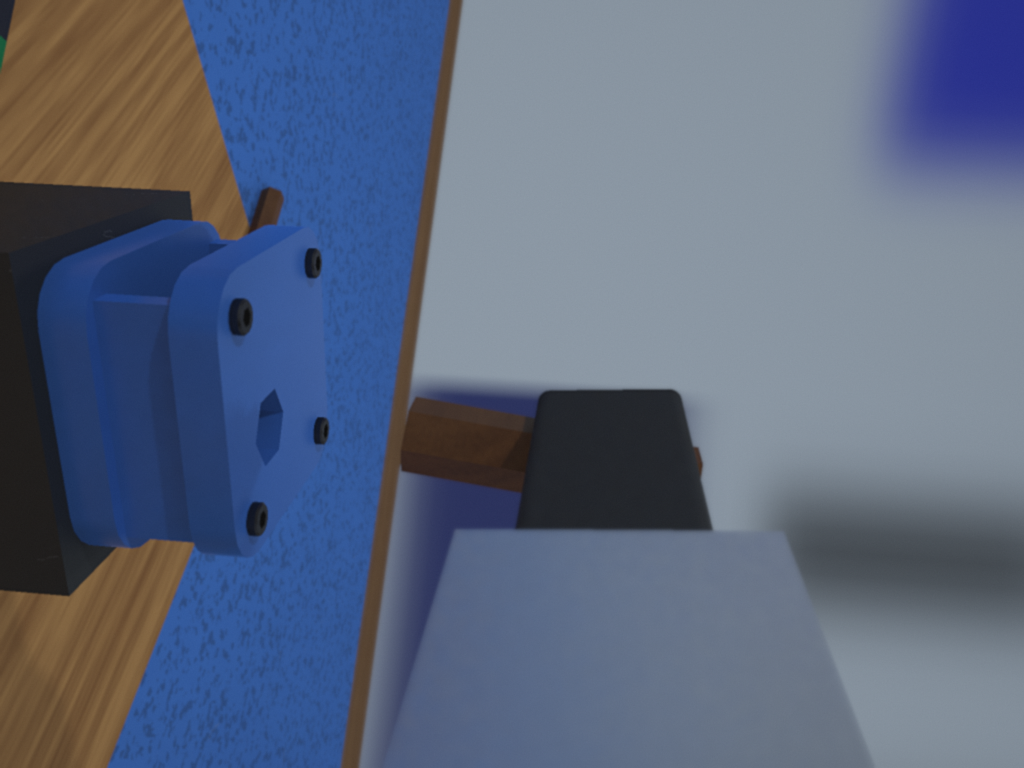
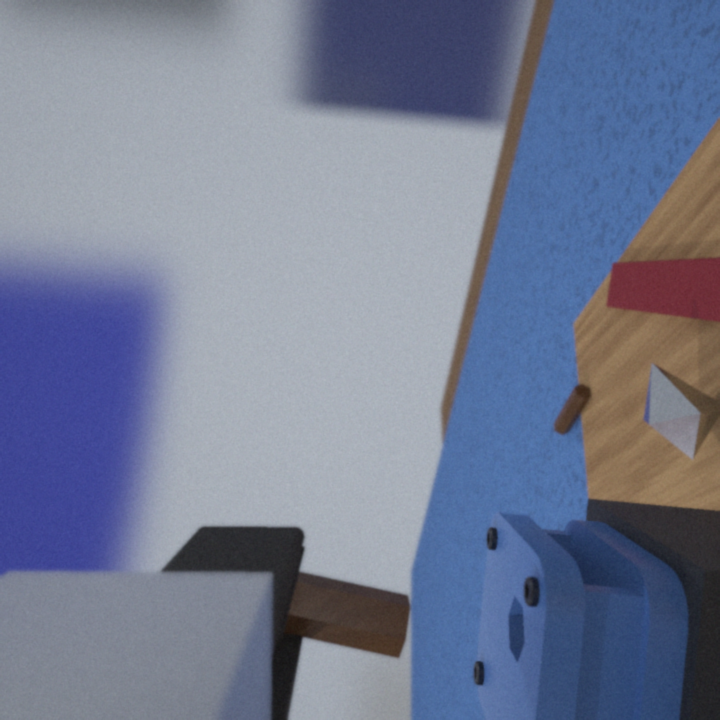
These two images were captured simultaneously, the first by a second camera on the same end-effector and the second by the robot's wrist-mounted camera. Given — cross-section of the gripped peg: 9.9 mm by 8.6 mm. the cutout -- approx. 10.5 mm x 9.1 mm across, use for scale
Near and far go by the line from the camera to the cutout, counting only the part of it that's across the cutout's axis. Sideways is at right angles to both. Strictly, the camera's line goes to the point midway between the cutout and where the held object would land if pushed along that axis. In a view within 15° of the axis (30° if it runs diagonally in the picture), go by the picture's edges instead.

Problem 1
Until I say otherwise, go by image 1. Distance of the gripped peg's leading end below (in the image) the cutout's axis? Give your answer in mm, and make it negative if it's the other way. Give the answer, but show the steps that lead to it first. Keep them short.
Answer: Leading end at (408, 433), cutout at (270, 427)
Gap along the axis ≈ 18.8 mm
Pushed straight in, it lands at (267, 423)
Its miss has a component of 3.3 px up in the image
Scale that way ≈ 7.59 px/mm
Offset = 3.3 / 7.59 = 0.4 mm
Answer: -0.4
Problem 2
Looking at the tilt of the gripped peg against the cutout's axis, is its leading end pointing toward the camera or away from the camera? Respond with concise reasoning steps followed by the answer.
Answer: If it were straight, the gripped peg would be seen about 79° from end-on
It's seen about 83° from end-on
Its rear end leans 83 - 79 = 4° away from the camera, so its leading end points toward the camera
Answer: Toward
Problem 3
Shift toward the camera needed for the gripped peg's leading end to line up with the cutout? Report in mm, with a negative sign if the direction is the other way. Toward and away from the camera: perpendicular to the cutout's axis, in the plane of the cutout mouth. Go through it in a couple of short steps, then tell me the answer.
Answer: Image 1: leading end at (408, 433), cutout at (270, 427)
Image 2: leading end at (403, 626), cutout at (516, 628)
Let g be the gap along the axis, d the offset away from image 1's camera, and s the offset downward in image 1
s ≈ -0.4 mm
In image 1 it looks 17.3 mm out along the axis: 0.94 g + 0.33 d = 17.3
In image 2 it looks 1.2 mm across the axis (down is positive): -0.74 d - 0.67 s = 1.2
Solving: g = 18.8 mm, d = -1.3 mm
Answer: -1.3
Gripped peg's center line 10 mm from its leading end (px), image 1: (484, 447)
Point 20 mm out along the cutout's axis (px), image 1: (418, 437)
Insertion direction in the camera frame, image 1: [-1.00, -0.07, 0.07]
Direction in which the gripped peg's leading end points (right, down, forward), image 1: [-0.98, -0.18, 0.02]
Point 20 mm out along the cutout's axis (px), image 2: (396, 617)
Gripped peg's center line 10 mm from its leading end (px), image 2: (344, 613)
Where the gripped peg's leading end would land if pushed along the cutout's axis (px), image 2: (516, 636)
